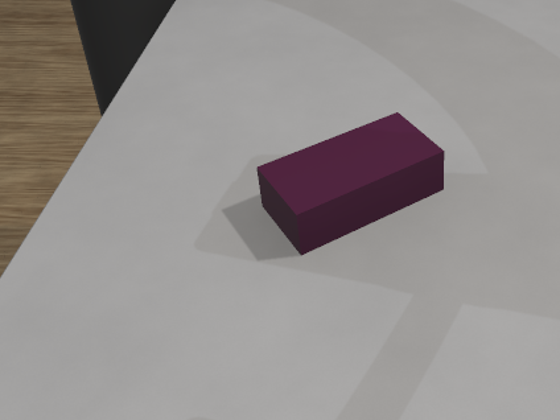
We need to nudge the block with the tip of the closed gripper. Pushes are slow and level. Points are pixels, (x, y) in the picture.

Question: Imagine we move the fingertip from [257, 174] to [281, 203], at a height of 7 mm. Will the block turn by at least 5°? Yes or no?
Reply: Yes
